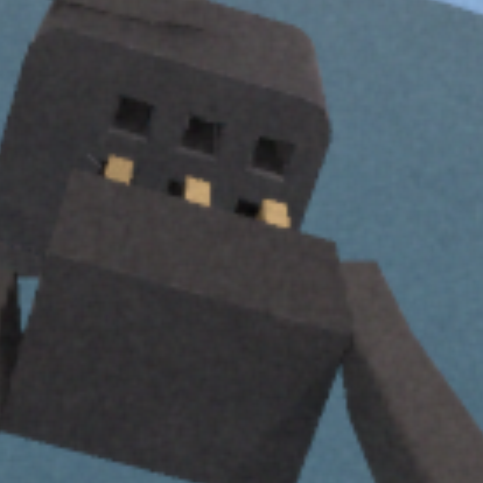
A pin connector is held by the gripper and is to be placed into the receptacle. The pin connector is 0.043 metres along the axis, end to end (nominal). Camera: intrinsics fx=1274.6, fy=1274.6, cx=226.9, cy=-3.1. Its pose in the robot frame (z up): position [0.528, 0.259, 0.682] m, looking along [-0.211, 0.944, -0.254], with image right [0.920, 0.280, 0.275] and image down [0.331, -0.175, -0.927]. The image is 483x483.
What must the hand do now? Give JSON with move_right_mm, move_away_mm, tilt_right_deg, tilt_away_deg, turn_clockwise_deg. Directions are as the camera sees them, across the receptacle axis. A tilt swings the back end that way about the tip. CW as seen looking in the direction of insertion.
{"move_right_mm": 0.4, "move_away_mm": 0.3, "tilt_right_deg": 0, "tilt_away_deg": 0, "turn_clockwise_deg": 0}

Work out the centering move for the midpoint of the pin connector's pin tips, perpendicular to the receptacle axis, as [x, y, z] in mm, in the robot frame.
[0.4, 0.1, -0.2]

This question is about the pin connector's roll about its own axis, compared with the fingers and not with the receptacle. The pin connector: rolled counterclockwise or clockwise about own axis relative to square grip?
Clockwise

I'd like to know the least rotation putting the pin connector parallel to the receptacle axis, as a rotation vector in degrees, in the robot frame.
[0, 0, 0]

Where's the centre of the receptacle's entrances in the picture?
[191, 169]

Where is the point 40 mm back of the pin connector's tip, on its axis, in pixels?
[172, 368]

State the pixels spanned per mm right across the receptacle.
5.9

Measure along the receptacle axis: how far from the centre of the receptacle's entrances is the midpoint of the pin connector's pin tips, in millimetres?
22.5 mm

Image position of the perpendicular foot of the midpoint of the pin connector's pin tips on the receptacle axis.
[186, 227]

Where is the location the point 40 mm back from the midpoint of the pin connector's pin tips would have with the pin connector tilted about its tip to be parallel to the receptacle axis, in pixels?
[172, 368]

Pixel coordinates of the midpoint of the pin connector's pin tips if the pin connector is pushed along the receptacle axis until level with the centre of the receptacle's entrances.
[189, 167]
